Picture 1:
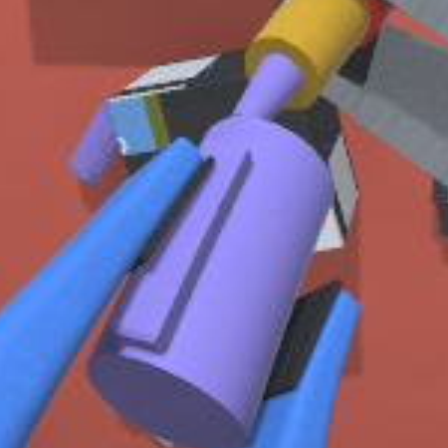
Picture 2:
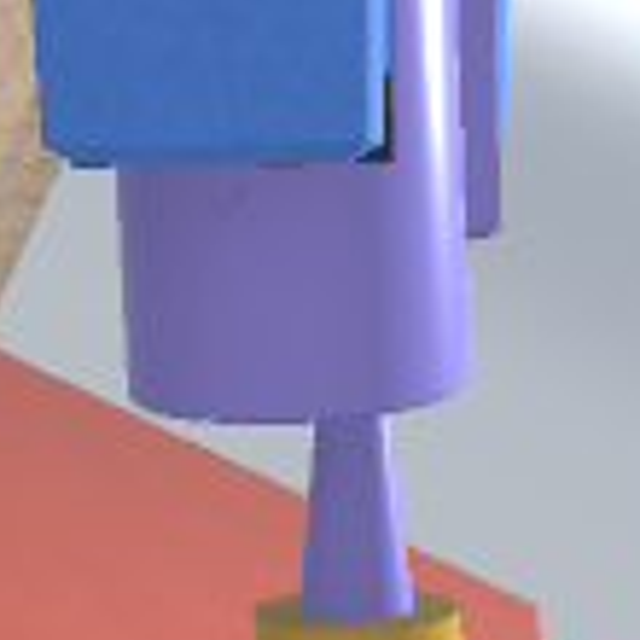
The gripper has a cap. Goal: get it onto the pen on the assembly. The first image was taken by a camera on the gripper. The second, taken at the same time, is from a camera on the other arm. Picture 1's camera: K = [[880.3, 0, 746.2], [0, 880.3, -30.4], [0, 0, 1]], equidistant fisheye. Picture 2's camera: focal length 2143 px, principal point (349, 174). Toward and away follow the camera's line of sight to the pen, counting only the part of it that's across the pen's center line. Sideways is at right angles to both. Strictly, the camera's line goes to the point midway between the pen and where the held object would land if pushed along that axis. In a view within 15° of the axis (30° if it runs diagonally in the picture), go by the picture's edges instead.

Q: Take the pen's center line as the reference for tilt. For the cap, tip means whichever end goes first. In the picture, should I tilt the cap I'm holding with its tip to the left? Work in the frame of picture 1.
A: No

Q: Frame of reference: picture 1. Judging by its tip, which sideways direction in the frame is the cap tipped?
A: Left

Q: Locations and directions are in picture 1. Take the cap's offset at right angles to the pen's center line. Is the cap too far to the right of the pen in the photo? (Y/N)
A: Y

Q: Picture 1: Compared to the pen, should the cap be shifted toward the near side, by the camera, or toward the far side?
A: Toward the near side, 2.2 mm.

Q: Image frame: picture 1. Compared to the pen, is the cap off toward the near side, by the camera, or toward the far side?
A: Toward the far side, 2.2 mm.

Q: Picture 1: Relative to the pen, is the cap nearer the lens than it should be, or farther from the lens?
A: Farther
